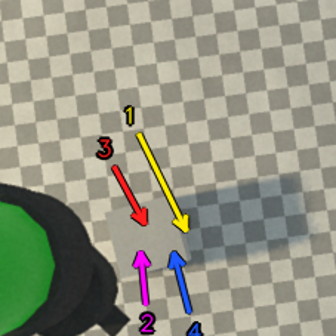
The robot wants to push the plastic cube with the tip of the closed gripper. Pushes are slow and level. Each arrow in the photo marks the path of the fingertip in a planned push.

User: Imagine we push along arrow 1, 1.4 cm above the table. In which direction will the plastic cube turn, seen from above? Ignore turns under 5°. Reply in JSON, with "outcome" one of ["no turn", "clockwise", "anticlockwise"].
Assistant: {"outcome": "clockwise"}
